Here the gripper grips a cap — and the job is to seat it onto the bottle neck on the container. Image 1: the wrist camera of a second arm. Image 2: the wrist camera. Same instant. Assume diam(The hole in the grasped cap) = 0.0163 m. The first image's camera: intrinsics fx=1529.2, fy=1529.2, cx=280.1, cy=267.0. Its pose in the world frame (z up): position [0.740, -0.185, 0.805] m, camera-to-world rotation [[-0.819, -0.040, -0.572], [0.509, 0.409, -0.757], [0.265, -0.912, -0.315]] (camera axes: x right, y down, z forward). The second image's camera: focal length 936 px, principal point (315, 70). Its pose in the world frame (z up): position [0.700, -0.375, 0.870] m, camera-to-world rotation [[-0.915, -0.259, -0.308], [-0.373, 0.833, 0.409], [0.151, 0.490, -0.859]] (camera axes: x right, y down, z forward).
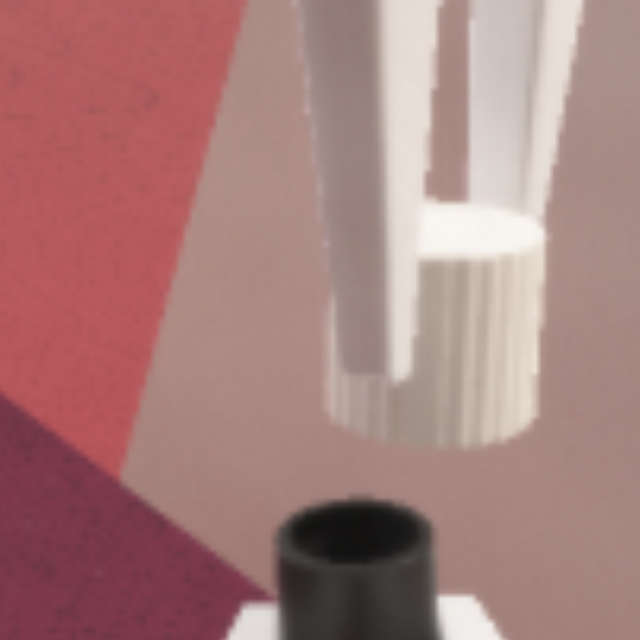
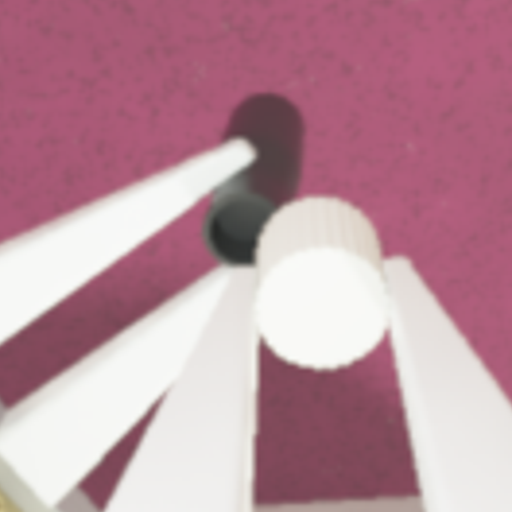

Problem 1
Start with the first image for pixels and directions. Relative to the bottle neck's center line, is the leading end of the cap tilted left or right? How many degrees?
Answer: Left, 5°
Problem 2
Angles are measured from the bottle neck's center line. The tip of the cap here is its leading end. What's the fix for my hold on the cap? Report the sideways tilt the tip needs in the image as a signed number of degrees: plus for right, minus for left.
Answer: 5°
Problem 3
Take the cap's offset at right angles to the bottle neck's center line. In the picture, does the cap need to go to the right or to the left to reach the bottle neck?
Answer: It needs to go to the left.
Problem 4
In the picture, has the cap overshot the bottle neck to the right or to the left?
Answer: It has overshot to the right.
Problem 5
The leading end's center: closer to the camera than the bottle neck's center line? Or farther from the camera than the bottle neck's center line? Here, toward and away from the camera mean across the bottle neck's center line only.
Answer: Farther
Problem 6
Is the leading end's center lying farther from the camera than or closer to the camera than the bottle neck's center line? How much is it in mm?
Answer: Farther, 11.0 mm
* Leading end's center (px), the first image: (429, 406)
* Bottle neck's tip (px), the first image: (354, 532)
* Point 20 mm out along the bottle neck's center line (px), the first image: (342, 327)
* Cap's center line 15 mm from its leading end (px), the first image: (436, 258)
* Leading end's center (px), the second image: (318, 251)
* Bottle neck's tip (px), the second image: (243, 232)
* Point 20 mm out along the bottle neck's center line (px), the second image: (231, 283)
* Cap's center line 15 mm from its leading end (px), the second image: (322, 298)
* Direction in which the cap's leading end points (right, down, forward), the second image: [-0.03, -0.29, 0.96]
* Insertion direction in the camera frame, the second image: [0.01, -0.23, 0.97]
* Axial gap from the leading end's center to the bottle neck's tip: 7.7 mm
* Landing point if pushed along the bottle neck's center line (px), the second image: (319, 233)
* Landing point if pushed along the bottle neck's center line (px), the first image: (431, 478)
